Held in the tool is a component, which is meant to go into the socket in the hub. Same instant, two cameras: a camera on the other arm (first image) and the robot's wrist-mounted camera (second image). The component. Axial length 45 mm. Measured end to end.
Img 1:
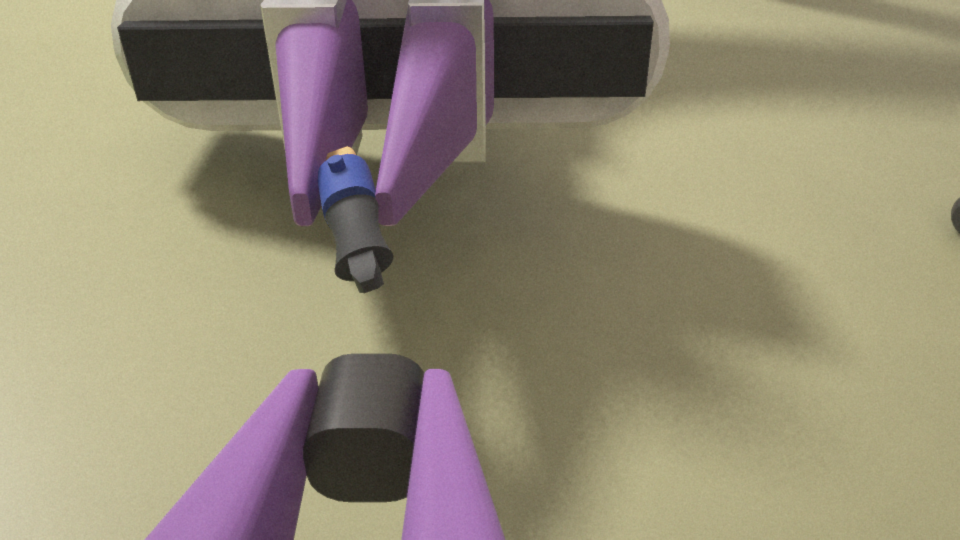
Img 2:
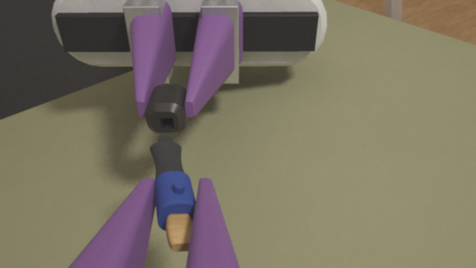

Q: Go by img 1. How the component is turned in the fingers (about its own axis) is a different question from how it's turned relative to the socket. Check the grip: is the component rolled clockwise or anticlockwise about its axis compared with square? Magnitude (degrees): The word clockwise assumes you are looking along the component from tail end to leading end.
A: clockwise, 13 degrees

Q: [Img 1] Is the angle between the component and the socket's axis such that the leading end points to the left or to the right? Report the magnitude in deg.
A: right, 14 degrees

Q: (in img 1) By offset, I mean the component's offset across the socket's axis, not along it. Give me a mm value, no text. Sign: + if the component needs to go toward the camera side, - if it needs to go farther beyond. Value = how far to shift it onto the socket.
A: -5

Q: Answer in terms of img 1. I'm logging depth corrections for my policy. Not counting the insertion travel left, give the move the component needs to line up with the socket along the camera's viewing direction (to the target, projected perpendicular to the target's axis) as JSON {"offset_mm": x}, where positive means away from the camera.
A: {"offset_mm": 5}

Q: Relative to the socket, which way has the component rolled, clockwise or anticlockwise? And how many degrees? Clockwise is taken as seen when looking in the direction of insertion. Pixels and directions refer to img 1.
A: clockwise, 13 degrees

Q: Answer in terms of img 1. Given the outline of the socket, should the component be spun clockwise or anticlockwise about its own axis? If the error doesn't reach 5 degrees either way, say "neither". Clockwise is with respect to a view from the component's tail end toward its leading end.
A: anticlockwise

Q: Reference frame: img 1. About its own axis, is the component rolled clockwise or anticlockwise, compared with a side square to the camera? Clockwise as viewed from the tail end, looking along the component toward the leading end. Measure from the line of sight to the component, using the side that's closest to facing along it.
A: clockwise

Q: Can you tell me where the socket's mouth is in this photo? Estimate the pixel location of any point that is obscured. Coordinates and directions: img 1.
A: (372, 382)

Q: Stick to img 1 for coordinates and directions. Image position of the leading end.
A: (369, 285)

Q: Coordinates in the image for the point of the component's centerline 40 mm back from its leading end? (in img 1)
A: (342, 166)

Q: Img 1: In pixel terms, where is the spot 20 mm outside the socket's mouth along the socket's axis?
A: (387, 298)

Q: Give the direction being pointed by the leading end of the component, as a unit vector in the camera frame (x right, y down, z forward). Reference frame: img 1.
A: [0.24, 0.56, -0.79]

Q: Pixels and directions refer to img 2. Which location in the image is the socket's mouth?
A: (167, 123)

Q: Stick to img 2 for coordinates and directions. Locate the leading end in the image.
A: (163, 138)

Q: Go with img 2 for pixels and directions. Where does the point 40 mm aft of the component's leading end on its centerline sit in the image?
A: (180, 231)

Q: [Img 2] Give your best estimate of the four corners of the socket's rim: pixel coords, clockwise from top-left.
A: (159, 118), (172, 118), (174, 129), (161, 129)

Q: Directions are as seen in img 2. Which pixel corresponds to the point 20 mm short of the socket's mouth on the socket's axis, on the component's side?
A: (157, 158)

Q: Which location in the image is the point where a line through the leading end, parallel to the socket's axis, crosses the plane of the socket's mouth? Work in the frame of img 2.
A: (170, 111)

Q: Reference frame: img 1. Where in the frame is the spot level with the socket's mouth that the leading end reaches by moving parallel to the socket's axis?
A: (354, 354)

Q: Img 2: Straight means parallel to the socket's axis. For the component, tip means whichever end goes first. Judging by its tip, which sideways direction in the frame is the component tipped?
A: Left

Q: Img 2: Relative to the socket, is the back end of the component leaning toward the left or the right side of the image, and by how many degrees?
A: Toward the right side, 14 degrees
